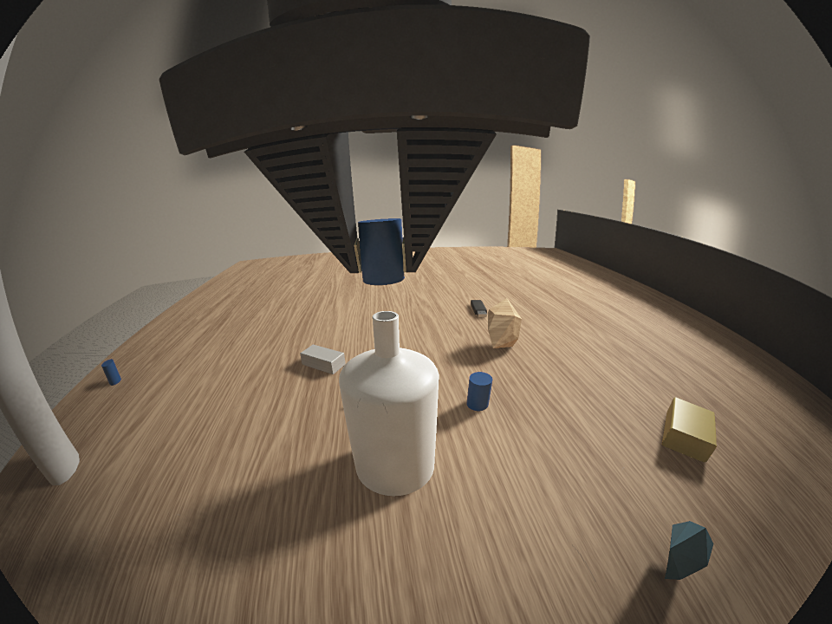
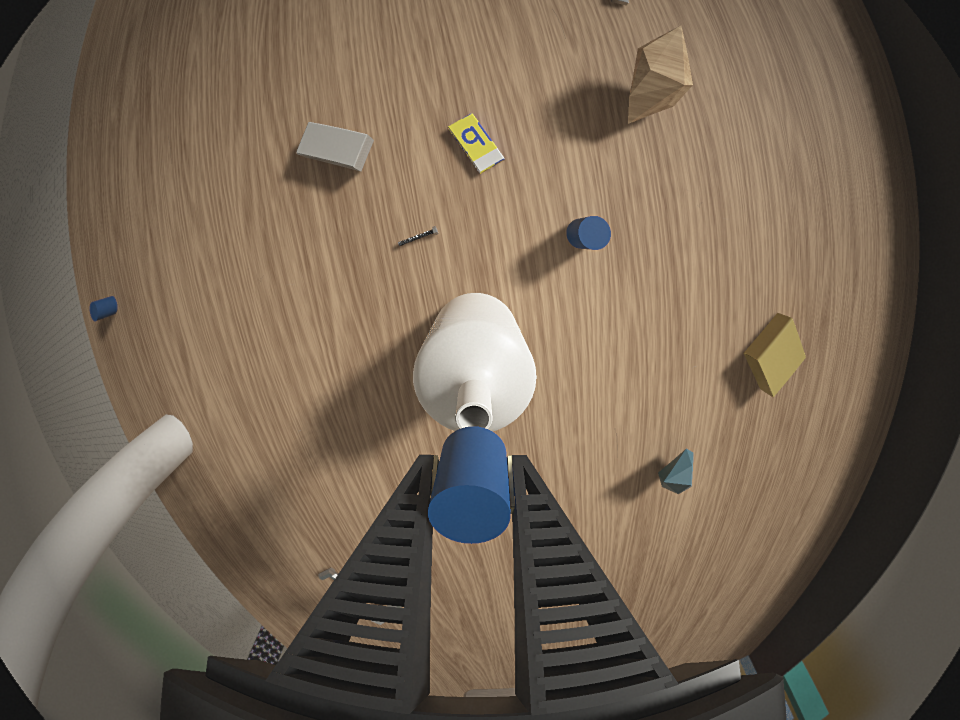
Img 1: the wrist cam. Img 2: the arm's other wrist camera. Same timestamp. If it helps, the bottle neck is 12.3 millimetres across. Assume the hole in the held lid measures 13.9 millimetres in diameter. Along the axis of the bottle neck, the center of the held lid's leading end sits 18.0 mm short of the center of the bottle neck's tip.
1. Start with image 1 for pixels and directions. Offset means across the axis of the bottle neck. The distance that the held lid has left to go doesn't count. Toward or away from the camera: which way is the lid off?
Toward the camera

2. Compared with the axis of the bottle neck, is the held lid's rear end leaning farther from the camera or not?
yes
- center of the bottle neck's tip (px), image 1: (385, 315)
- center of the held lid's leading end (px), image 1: (383, 279)
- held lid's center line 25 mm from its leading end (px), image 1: (379, 223)
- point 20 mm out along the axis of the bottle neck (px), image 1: (383, 274)
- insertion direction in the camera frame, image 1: [0.01, 0.92, 0.39]
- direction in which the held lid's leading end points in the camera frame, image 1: [0.04, 0.93, 0.36]
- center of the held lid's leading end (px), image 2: (474, 453)
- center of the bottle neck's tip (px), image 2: (473, 419)
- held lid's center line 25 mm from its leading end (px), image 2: (469, 512)
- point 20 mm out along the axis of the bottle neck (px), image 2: (473, 453)
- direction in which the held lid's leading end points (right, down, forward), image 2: [0.04, -0.31, 0.95]
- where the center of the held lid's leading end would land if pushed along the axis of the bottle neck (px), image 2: (474, 423)
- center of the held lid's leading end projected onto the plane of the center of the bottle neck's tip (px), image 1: (385, 317)
